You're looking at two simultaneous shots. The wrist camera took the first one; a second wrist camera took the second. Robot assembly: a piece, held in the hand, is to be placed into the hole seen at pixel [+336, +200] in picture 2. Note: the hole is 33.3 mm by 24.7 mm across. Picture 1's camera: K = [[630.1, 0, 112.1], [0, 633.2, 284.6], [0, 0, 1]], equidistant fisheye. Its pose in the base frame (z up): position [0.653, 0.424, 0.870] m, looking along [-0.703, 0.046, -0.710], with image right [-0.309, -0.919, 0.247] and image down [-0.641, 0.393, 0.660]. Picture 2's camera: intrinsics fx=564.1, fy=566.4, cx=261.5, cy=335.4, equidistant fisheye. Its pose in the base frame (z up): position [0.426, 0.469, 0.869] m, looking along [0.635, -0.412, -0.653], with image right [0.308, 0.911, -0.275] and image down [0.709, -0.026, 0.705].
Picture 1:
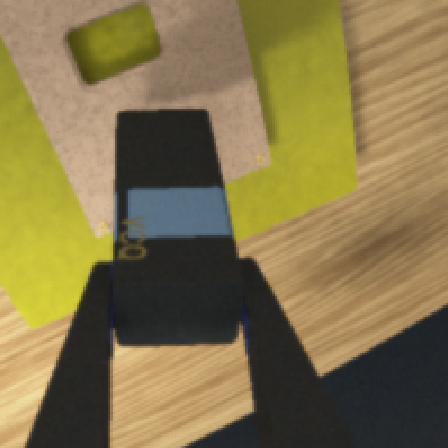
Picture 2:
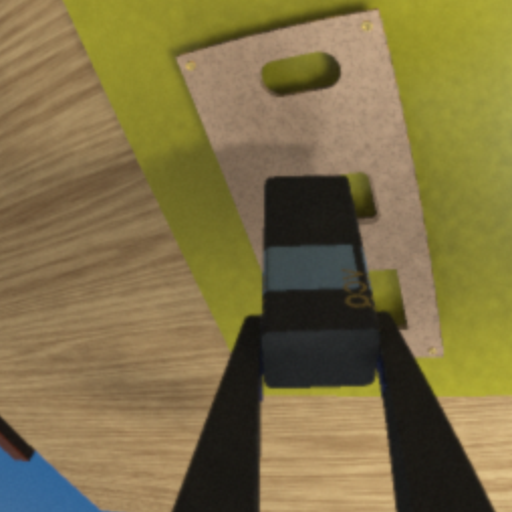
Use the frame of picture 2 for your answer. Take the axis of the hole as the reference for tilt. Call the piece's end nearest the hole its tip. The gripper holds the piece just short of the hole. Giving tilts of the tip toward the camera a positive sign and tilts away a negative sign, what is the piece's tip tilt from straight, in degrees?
-6°
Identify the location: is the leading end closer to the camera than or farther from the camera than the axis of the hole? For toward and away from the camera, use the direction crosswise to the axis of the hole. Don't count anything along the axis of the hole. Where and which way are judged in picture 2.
Closer
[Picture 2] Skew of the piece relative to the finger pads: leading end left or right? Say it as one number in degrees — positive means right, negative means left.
0
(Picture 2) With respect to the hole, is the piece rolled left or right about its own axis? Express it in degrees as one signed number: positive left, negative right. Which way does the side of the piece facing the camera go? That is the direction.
-15
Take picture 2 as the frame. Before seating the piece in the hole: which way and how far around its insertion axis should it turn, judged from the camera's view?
counterclockwise 15°
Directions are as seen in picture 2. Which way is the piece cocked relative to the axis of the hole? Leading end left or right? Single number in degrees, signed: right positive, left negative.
-14
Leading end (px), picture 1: [162, 137]
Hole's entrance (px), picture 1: [117, 46]
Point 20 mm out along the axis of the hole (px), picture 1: [131, 66]
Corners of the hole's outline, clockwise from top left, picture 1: [64, 35], [148, 1], [166, 57], [87, 90]
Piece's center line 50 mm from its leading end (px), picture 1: [171, 230]
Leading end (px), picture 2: [307, 201]
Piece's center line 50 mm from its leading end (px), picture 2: [314, 284]
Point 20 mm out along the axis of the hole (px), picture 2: [328, 225]
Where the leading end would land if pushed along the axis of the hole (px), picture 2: [324, 158]
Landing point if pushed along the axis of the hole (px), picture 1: [134, 94]
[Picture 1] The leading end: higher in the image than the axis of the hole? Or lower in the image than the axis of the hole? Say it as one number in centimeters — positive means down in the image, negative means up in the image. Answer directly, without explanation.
+2.10
